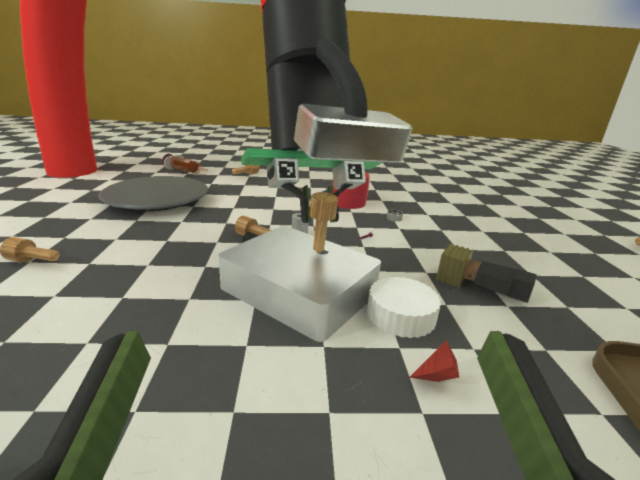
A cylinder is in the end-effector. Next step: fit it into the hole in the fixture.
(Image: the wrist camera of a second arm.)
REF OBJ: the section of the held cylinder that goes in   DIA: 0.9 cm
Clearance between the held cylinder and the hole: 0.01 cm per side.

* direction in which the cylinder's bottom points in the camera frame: [-0.09, 0.88, 0.47]
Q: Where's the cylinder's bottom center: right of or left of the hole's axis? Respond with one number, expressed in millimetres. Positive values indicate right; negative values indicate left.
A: -3.2
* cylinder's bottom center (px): [318, 250]
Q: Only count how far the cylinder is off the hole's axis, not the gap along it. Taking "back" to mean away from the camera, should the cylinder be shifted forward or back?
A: back
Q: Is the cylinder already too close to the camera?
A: Yes
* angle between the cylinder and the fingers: 34°
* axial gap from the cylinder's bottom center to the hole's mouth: 3.0 mm
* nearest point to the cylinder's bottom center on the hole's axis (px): [322, 248]
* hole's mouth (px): [322, 251]
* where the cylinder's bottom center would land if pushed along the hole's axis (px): [318, 253]
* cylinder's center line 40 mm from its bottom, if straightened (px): [321, 202]
